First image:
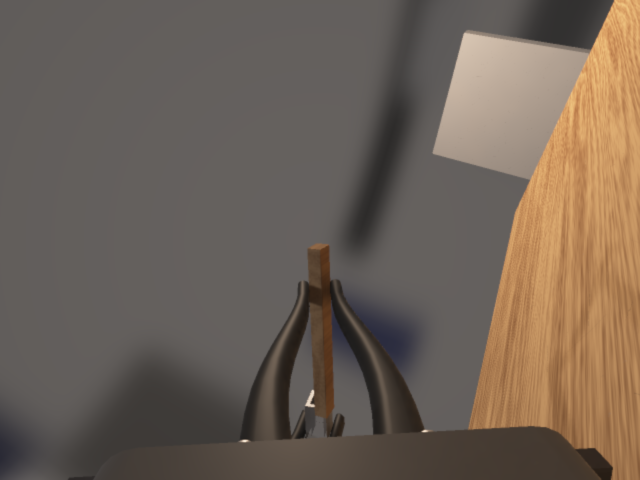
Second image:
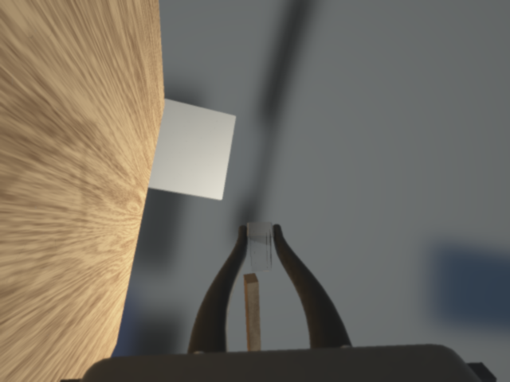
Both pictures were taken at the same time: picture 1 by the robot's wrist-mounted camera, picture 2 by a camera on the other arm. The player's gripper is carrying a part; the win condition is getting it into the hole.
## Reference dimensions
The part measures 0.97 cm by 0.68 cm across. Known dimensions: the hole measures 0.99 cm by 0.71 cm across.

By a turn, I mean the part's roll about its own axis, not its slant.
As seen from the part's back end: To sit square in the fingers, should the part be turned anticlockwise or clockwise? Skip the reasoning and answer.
anticlockwise
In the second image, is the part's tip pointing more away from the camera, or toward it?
toward
